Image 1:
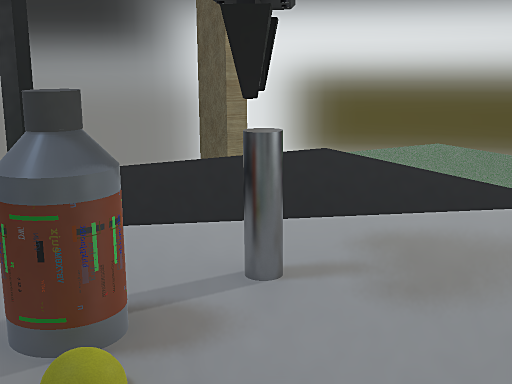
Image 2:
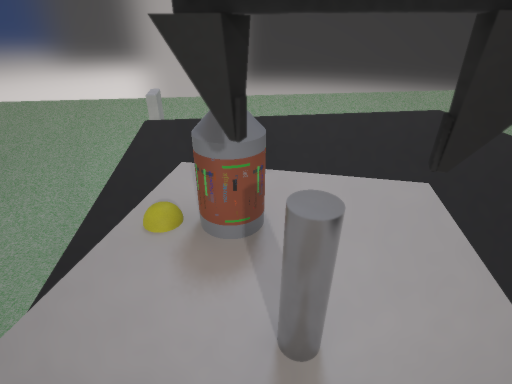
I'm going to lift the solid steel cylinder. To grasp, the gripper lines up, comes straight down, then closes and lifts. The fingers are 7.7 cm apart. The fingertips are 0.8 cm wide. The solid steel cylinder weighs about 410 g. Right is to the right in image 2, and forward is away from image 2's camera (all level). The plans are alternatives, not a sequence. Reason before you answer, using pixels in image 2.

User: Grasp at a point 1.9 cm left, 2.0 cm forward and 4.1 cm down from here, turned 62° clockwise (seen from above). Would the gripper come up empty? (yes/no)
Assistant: Open fingertips: (266, 177) and (288, 256)
Their height above the table: 8.0 cm
Way in: clear.
The fingers overlap it by 1.8 cm from their tips.
They only catch its edge, so the first finger pushes it aside.
Answer: yes

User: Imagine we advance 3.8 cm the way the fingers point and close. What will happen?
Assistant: Open fingertips: (244, 209) and (403, 245)
Their height above the table: 8.3 cm
Way in: clear.
The fingers overlap it by 1.5 cm from their tips.
Width at the pads: 2.5 cm
Once gripped, the pads press on it about 10° from head-on.
Weight: about 410 g
Center of mass: (305, 282), 0.5 cm horizontally from the middle of where it's gripped
The pads can hold that.
Answer: It's held firmly, and lifts cleanly.
